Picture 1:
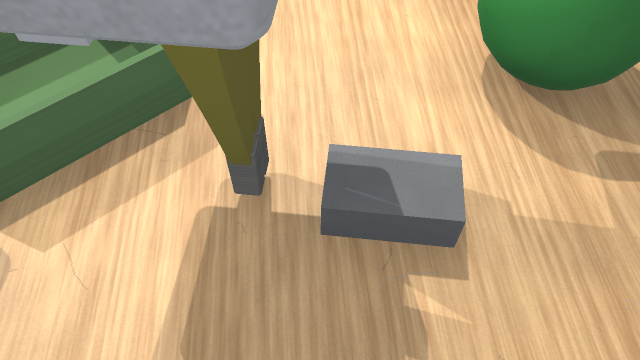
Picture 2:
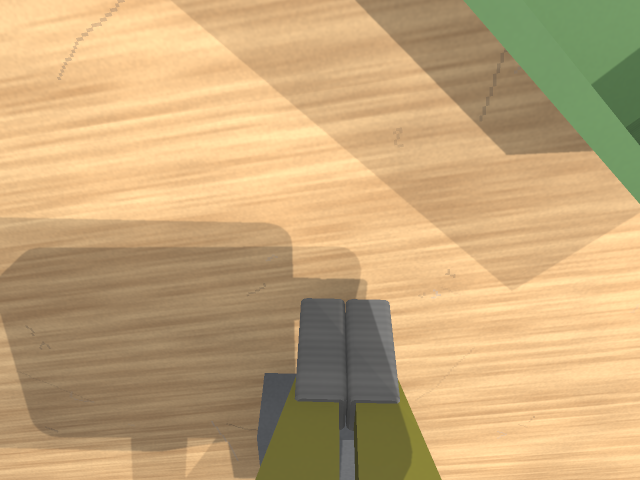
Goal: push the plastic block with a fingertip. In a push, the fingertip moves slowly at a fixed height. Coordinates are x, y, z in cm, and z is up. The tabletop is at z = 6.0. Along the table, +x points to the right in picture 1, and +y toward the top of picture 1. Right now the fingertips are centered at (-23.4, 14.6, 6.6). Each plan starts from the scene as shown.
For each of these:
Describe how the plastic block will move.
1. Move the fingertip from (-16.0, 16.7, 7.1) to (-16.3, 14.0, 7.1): It slides, and turns clockwise by about 25° (seen from above).
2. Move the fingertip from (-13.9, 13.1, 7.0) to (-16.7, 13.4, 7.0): It slides along with almost no turn.
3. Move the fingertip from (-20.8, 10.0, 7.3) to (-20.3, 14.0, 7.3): It slides, and turns clockwise by about 40° (seen from above).
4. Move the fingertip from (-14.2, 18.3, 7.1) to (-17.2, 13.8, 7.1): It slides, and turns clockwise by about 30° (seen from above).
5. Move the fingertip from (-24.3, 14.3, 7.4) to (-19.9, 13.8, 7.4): It slides along with almost no turn.
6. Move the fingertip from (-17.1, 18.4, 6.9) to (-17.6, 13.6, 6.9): It slides, and turns clockwise by about 20° (seen from above).
